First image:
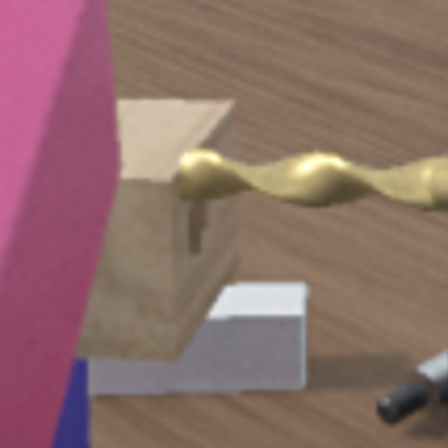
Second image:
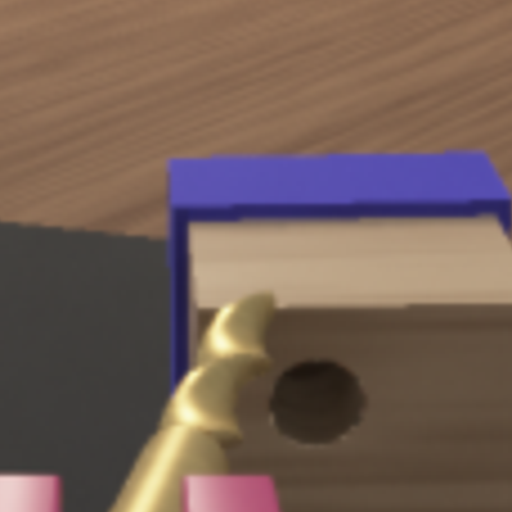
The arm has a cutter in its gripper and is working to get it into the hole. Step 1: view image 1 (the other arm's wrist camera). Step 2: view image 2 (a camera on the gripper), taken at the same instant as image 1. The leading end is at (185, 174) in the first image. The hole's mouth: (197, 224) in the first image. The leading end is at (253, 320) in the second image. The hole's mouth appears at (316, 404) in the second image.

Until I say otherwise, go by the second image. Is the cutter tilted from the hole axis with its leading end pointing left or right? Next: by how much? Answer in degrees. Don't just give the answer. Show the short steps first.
Leading end at (253, 320)
30 mm back along its center line: (206, 420)
If it were straight, that would be at (273, 443)
The difference has a component of 61.2 px left
At about 10.37 px/mm, that's 61.2 / 10.37 = 5.9 mm
Its tail end leans asin(5.9 / 30) = 11° that way, so its leading end points right
Answer: 11 deg right
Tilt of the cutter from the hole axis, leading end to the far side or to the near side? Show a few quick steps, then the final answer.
Leading end at (253, 320)
30 mm back along its center line: (206, 420)
If it were straight, that would be at (273, 443)
The difference has a component of 32.0 px to the near side
At about 9.33 px/mm, that's 32.0 / 9.33 = 3.4 mm
Its tail end leans asin(3.4 / 30) = 7° that way, so its leading end points to the far side
Answer: Far side
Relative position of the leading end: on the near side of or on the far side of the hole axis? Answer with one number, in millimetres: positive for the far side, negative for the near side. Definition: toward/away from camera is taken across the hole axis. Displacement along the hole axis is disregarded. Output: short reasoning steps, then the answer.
The second image: leading end at (253, 320), hole at (316, 404)
The first image: leading end at (185, 174), hole at (197, 224)
Let g be the gap along the axis, d the offset away from the second image's camera, and s the offset to the right in the second image
s ≈ -5.2 mm
In the second image it looks -10.6 mm out along the axis: 0.45 g + 0.89 d + 0.03 s = -10.6
In the first image it looks -2.2 mm out along the axis: 0.97 g + 0.14 d + 0.22 s = -2.2
Solving: g = 0.7 mm, d = -12.1 mm
Answer: -12.1
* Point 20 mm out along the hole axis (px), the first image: (323, 228)
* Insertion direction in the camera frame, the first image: [-0.99, -0.01, 0.13]
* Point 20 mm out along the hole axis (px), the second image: (335, 488)
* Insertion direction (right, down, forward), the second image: [0.00, -0.42, 0.91]
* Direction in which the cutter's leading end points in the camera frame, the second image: [0.22, -0.34, 0.91]
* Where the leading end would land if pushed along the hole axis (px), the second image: (252, 318)
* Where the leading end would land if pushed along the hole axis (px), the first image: (181, 174)
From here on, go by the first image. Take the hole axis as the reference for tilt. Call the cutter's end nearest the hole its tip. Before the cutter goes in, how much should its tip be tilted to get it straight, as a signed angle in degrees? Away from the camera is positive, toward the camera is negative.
-13°
